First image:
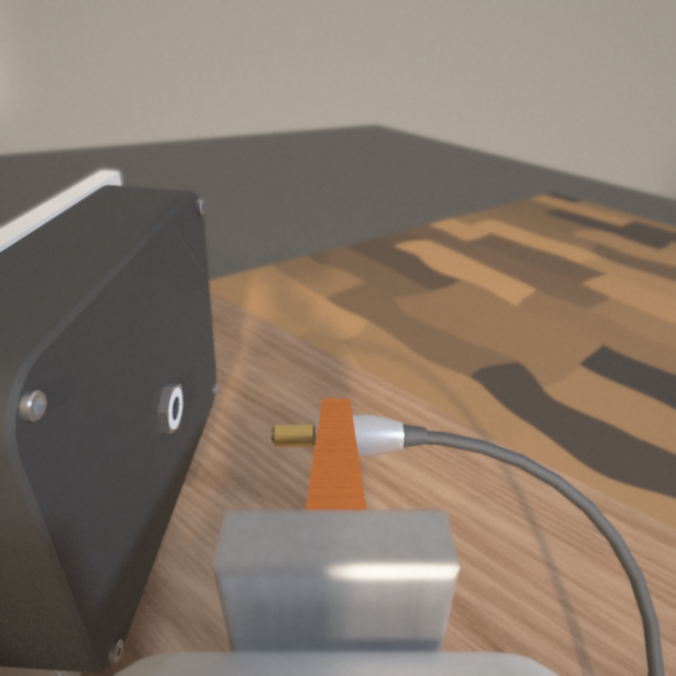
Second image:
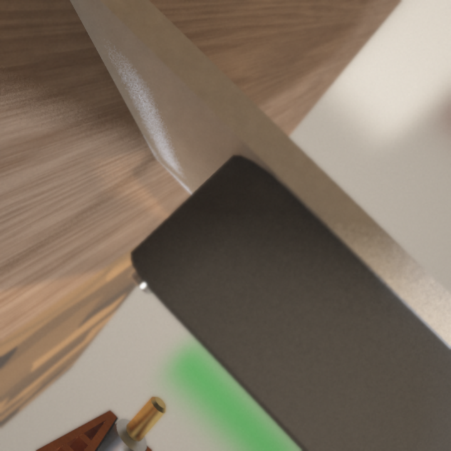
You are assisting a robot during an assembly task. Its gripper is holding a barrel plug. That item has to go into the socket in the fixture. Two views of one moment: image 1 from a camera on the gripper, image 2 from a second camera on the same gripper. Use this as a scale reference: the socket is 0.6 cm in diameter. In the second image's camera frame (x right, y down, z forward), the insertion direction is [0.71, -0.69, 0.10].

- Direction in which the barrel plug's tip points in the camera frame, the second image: [0.67, -0.74, 0.07]

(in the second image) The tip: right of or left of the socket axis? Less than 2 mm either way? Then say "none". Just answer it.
Left

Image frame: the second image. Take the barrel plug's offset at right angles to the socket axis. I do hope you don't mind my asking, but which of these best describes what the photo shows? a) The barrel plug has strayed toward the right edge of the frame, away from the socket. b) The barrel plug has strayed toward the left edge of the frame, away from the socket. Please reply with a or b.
b
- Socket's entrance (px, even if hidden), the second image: (239, 349)
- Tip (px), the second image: (160, 402)
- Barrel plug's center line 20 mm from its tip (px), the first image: (352, 435)
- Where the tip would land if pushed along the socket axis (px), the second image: (225, 336)

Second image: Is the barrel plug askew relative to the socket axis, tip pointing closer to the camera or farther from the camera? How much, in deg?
2° closer

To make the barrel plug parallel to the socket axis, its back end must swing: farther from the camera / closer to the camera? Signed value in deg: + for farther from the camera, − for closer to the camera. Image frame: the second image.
-2
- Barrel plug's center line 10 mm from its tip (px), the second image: (134, 431)
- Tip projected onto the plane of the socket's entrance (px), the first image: (176, 429)
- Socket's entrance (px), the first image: (175, 408)
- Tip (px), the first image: (272, 435)

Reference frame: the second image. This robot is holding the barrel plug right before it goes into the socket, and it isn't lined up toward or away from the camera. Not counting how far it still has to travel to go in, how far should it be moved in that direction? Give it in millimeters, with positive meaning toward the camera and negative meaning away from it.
-2.5 mm

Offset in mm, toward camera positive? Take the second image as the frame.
2.5 mm
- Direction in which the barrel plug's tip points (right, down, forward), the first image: [-1.00, 0.00, 0.00]

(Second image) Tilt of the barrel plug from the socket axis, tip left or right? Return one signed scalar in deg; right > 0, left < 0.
-3

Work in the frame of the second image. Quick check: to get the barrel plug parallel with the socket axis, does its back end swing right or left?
Left

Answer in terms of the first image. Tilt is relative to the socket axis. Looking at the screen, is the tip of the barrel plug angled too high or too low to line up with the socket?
Too low
